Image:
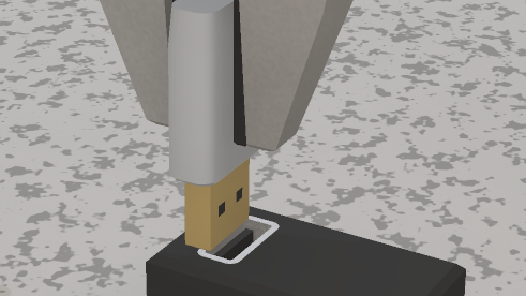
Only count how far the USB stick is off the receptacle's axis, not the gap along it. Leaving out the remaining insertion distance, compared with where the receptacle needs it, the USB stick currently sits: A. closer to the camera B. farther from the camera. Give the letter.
A
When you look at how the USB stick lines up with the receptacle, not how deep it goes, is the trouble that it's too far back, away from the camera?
No
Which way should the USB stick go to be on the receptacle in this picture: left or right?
right
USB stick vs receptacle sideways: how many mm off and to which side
3.3 mm, left
